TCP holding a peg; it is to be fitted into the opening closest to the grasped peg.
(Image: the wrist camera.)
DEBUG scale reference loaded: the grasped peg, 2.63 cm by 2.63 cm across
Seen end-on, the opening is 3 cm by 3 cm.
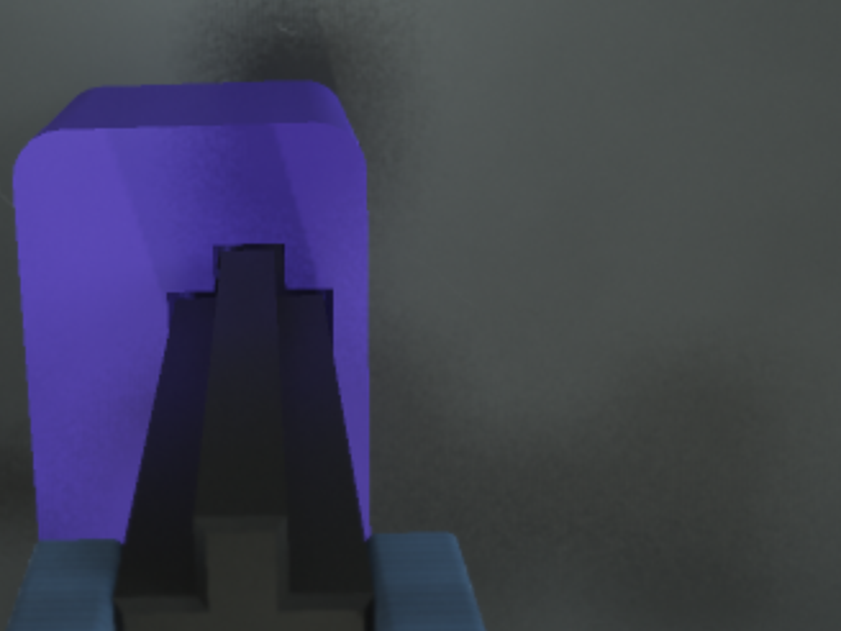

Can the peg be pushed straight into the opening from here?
Not yet. Shift the peg 1.3 mm away from the viewer. Then guide it straight in.
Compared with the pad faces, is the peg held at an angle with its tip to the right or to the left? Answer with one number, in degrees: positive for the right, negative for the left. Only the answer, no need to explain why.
0
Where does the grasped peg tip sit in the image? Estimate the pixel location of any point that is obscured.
(250, 319)
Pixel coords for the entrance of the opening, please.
(250, 324)
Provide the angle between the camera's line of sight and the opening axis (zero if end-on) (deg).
17
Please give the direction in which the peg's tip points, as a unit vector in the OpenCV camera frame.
[0.03, -0.24, 0.97]
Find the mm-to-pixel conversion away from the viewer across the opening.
5.3
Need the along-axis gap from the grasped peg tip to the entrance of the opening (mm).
1.4
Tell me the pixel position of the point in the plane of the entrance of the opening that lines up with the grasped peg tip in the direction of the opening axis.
(250, 317)
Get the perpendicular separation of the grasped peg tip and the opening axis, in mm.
1.3
